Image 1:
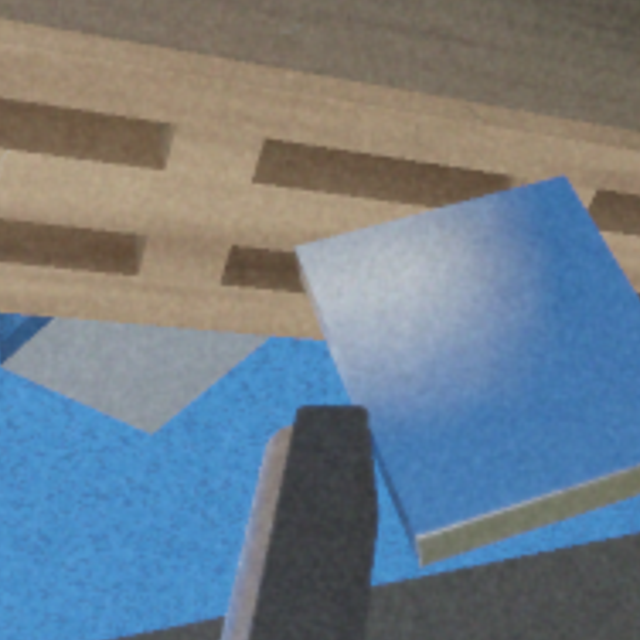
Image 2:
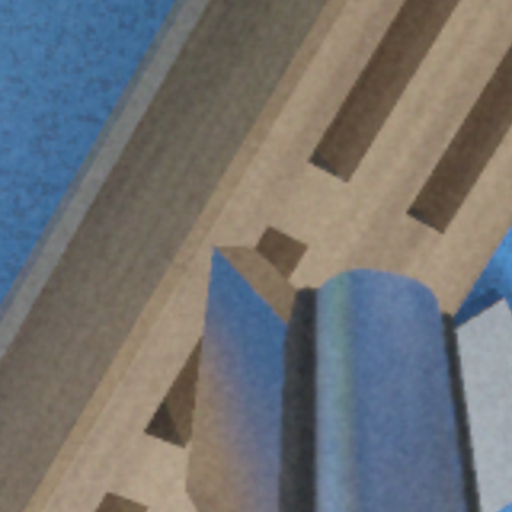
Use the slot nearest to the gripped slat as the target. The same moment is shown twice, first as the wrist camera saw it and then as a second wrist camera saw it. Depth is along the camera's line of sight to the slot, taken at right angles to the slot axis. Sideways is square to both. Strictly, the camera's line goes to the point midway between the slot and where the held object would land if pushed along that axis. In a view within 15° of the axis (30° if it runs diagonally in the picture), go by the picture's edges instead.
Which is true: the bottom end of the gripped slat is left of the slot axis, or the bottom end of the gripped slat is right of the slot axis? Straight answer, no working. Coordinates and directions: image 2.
Left
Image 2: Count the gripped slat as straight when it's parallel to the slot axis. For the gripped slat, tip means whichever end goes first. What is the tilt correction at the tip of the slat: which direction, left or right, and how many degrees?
Right, 3°
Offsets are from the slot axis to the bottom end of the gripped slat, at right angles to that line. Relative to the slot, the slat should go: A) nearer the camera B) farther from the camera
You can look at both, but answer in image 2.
B
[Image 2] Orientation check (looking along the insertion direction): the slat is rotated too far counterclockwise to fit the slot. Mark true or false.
True
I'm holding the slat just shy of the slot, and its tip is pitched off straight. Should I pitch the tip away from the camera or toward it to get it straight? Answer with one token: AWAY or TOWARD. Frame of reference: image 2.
TOWARD
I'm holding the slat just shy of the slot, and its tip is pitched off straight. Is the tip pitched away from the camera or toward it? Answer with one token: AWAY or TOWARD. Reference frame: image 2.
AWAY
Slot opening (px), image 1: (394, 180)
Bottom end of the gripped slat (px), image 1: (433, 225)
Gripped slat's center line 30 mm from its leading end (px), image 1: (538, 431)
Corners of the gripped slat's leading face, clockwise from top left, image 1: (293, 245), (564, 173), (563, 206), (300, 278)
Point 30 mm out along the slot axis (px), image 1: (453, 375)
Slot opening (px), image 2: (225, 339)
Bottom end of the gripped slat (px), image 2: (218, 369)
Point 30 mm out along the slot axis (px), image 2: (291, 460)
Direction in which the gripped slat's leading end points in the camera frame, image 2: [-0.31, -0.24, 0.92]
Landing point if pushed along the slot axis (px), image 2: (195, 324)
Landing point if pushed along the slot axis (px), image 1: (409, 148)
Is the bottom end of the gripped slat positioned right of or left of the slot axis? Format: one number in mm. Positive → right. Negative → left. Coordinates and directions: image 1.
3
